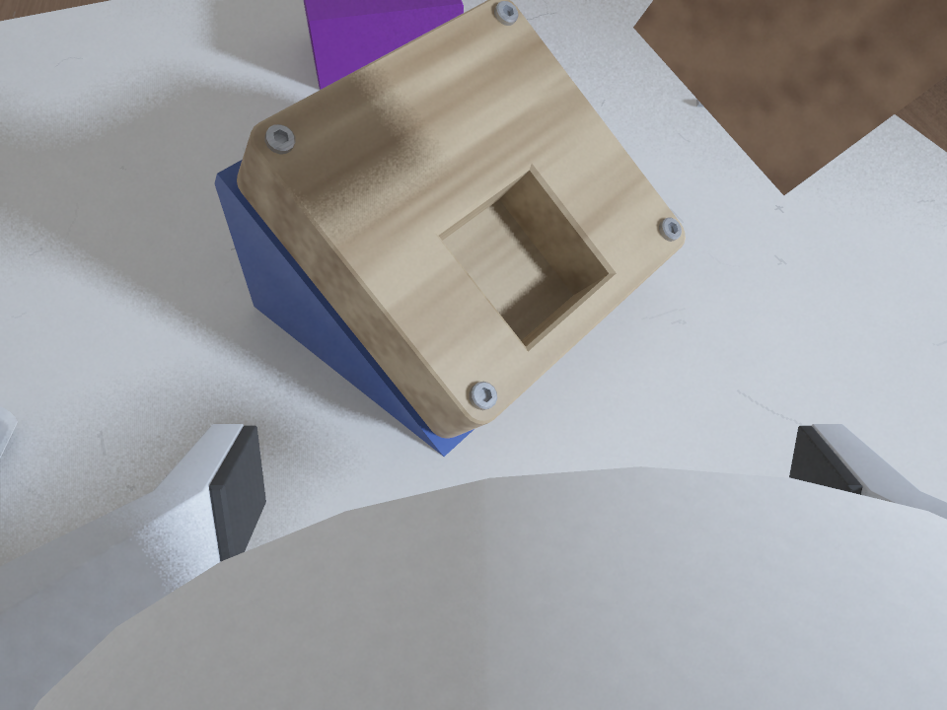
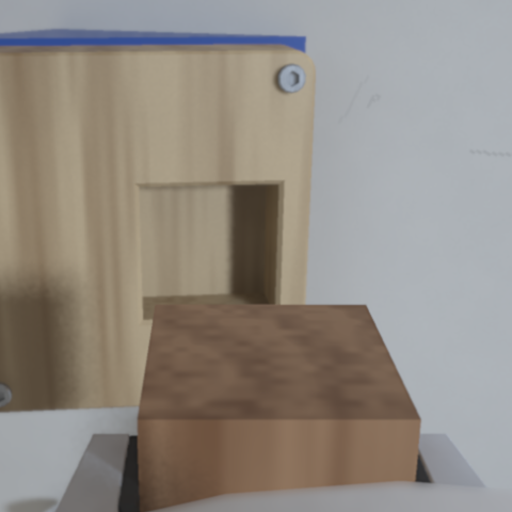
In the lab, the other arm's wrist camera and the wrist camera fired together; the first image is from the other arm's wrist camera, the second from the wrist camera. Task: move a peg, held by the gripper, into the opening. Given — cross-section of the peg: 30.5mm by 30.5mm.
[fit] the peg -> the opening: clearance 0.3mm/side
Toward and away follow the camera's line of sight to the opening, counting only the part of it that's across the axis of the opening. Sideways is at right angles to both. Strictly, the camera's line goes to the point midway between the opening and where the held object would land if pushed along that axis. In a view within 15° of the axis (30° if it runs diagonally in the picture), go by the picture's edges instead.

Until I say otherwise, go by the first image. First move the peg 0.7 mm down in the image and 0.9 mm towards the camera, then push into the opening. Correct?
No. That move goes the wrong way. Tilt the peg's rear end 6° down in the image, pivoting on its leading end. Shift the peg 0.7 mm down in the image and 0.9 mm away from the camera. Then guide it straight in.
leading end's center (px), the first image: (764, 66)
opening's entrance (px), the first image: (529, 253)
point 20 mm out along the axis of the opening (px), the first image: (575, 218)
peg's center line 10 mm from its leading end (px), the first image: (814, 17)
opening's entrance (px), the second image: (210, 254)
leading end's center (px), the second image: (258, 399)
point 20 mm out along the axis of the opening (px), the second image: (220, 282)
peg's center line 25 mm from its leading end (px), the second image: (268, 486)
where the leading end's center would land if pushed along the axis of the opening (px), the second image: (206, 258)
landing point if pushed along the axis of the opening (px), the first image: (525, 253)
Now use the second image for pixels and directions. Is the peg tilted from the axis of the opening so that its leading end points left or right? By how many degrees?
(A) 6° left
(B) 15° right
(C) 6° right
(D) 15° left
C
